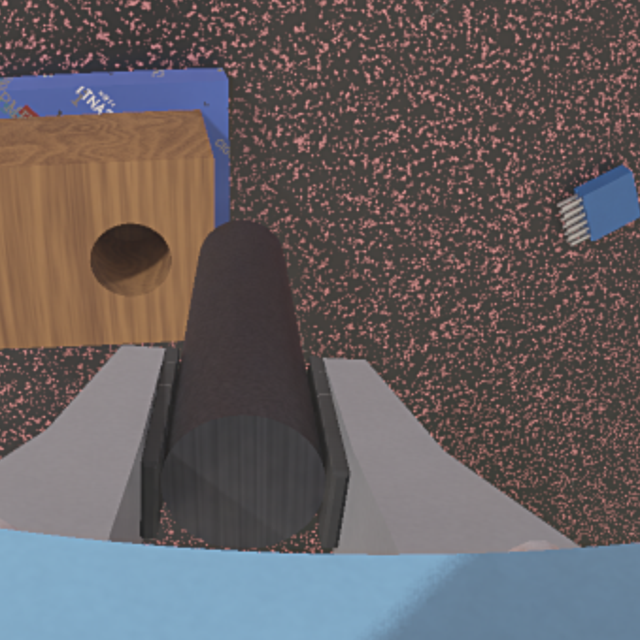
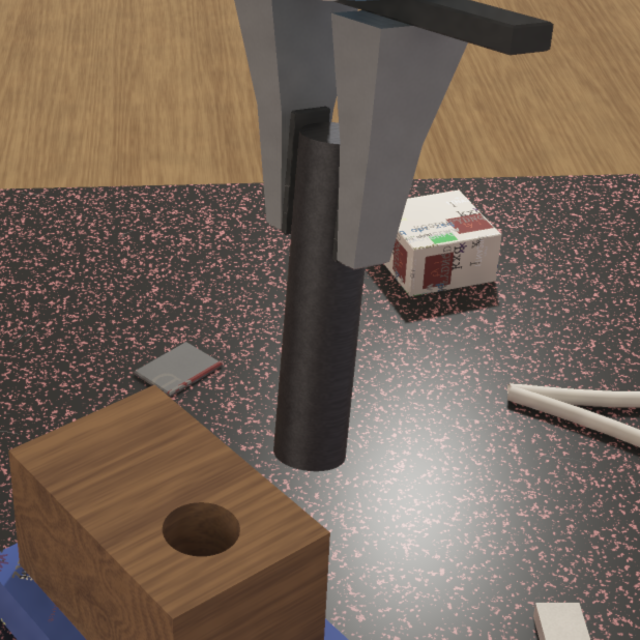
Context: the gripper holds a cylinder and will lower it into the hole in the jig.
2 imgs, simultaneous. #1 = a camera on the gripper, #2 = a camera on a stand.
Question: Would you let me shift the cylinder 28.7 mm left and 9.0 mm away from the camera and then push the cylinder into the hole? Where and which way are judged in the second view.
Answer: No. Swing the cylinder's back end 2.9 degrees left and 11.3 degrees towards the camera, pivoting on its tip. Then make that move, and guide it straight in.
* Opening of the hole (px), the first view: [130, 260]
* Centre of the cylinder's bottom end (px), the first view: [241, 261]
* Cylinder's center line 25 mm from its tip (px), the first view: [241, 300]
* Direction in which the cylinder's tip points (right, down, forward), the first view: [-0.01, -0.24, 0.97]
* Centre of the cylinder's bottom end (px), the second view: [309, 453]
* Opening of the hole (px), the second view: [201, 528]
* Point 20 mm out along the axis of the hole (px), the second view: [200, 474]
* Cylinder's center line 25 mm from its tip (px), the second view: [317, 366]
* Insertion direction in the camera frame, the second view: [0.03, 0.85, 0.52]
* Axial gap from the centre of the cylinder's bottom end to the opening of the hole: 36.1 mm
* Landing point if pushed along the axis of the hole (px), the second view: [304, 555]
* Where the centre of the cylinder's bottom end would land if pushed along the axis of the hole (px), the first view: [224, 199]
